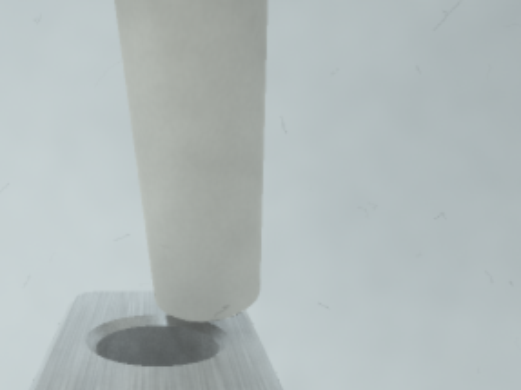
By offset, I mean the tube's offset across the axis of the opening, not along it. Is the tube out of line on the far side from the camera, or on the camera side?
On the far side from the camera, 11 mm.
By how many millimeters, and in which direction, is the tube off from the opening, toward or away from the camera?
11 mm away from the camera
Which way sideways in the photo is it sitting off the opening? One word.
right
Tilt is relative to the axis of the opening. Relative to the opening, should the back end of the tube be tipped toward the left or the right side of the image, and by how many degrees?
Toward the right side, 6 degrees
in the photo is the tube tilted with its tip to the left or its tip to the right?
right
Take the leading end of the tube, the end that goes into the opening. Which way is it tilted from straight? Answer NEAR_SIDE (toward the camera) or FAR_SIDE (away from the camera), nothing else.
FAR_SIDE
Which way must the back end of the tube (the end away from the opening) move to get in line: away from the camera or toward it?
Away from the camera
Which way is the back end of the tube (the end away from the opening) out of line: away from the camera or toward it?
Toward it
